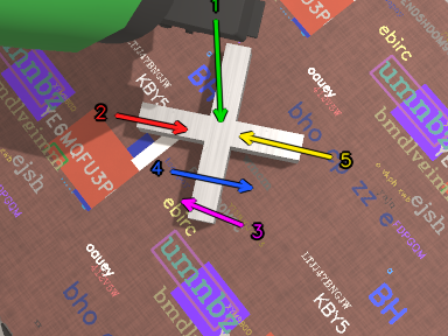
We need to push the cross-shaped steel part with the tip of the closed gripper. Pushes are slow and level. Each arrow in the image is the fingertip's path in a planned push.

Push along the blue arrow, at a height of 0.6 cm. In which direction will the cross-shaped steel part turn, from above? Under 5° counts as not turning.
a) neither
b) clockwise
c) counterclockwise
c
